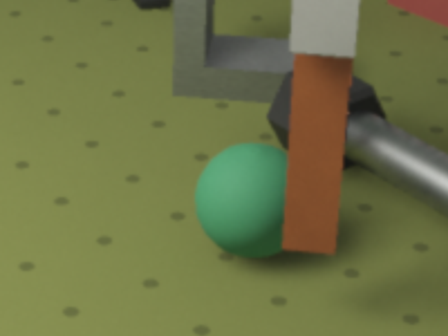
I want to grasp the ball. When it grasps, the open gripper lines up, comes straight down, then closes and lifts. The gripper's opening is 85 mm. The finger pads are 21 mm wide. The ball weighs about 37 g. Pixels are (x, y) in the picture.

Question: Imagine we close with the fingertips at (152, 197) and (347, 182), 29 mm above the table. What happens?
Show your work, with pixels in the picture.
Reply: Way in: clear.
The fingers overlap it by 20 mm from their tips.
Width at the pads: 47 mm
Once gripped, the pads press on it about 10° from head-on.
Weight: about 37 g
Center of mass: (252, 200), 1 mm horizontally from the middle of where it's gripped
The pads can hold that.
Answer: It's held firmly, and lifts cleanly.
